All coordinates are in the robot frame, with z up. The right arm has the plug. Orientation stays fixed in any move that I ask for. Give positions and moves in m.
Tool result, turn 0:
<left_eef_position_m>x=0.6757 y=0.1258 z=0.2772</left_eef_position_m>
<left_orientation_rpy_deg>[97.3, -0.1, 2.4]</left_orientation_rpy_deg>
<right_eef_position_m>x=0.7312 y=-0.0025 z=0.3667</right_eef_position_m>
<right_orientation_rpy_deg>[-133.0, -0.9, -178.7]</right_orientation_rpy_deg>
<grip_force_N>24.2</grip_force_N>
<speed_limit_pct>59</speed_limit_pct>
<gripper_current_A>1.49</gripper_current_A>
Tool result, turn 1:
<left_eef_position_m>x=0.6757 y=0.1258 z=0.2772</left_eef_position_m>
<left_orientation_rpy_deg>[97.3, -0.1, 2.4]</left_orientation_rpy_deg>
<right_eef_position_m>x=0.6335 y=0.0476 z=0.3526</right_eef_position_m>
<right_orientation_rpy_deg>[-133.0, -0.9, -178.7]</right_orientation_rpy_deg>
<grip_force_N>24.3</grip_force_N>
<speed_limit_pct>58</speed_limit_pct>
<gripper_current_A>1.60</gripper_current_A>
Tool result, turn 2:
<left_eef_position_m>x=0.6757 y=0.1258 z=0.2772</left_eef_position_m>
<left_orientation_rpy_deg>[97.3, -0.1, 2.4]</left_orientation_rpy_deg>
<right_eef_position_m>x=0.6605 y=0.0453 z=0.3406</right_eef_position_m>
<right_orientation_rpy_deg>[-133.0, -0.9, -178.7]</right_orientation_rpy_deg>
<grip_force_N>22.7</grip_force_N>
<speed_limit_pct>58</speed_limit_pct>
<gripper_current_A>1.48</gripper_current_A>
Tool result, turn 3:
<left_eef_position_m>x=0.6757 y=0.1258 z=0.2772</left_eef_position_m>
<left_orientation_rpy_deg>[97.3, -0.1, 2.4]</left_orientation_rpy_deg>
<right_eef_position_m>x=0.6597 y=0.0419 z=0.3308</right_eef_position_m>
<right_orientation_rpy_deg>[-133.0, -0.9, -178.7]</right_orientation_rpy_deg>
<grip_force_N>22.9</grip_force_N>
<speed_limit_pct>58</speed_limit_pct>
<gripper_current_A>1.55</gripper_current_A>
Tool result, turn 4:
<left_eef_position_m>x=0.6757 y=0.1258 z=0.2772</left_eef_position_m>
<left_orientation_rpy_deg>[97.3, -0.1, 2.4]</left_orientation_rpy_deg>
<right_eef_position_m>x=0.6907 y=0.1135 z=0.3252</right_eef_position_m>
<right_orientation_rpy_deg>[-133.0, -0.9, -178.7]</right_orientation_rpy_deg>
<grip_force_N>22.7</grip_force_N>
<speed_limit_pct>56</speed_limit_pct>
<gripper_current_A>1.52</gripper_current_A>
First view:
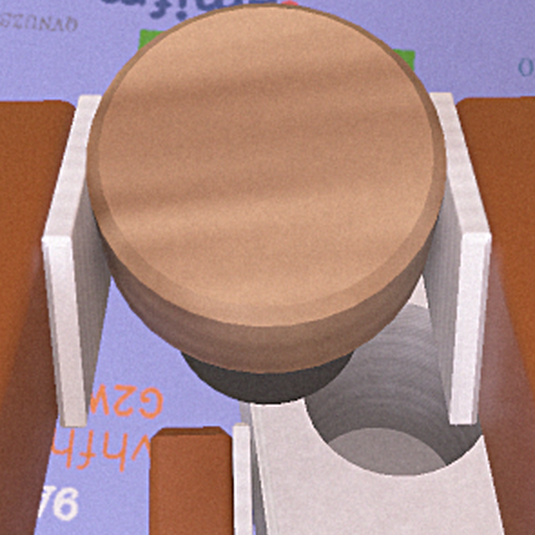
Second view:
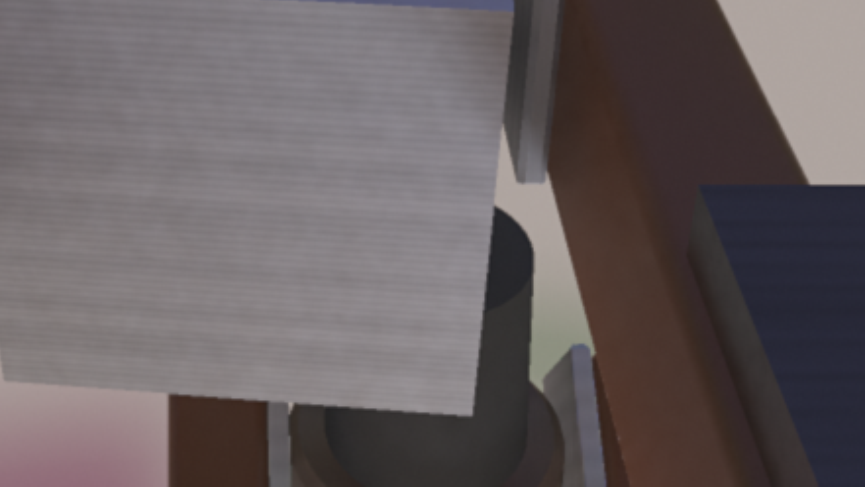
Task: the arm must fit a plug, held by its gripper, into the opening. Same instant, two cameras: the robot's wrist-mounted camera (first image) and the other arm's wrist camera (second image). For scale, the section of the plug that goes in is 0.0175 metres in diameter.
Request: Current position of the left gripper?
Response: x=0.6757 y=0.1258 z=0.2772

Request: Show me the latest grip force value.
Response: 22.7 N

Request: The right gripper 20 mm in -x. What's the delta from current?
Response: x=-0.0200 y=0.0000 z=0.0000

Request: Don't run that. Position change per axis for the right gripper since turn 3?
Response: x=0.0310 y=0.0716 z=-0.0056
